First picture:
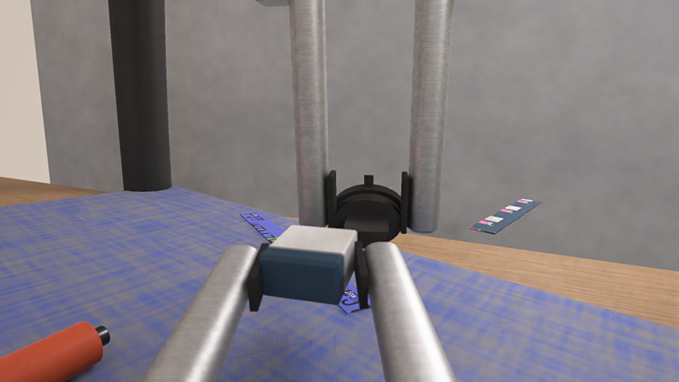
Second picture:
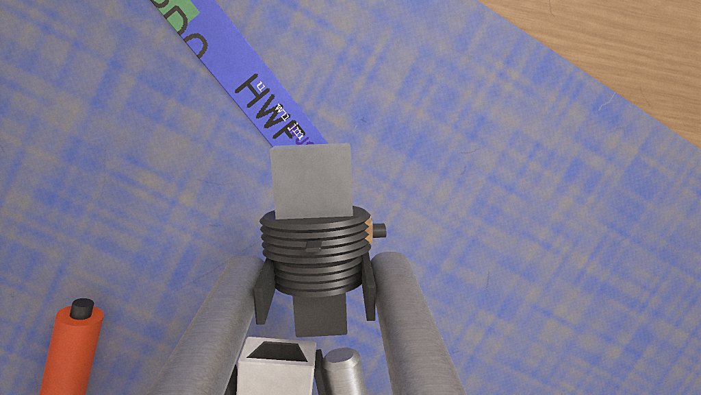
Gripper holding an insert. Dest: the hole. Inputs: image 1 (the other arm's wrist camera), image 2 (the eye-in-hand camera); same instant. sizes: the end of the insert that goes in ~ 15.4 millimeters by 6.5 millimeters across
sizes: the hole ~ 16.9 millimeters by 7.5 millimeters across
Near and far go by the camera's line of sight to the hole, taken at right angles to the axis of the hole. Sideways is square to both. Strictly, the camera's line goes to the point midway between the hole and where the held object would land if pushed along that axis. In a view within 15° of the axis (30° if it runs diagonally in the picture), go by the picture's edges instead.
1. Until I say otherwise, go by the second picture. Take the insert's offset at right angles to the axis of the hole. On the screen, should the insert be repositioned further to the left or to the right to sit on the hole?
It should be repositioned further to the left.
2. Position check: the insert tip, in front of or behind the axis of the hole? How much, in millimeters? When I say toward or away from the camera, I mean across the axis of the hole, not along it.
0 mm
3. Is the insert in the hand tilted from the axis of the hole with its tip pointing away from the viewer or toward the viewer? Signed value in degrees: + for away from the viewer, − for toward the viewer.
-1
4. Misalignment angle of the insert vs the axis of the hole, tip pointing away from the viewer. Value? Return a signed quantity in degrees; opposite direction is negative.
-1
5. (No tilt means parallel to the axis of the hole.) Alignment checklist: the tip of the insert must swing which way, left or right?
left
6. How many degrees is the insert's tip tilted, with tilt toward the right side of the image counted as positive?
8°
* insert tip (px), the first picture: [365, 240]
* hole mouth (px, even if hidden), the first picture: [323, 245]
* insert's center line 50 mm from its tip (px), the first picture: [369, 198]
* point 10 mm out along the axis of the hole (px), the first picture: [331, 233]
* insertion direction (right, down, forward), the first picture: [-0.25, 0.26, -0.93]
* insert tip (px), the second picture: [322, 330]
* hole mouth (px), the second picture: [279, 350]
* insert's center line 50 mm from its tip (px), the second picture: [312, 168]
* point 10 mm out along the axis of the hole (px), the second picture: [281, 322]
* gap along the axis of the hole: 8 mm
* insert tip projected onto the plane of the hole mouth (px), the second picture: [319, 352]
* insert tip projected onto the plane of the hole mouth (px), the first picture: [361, 250]
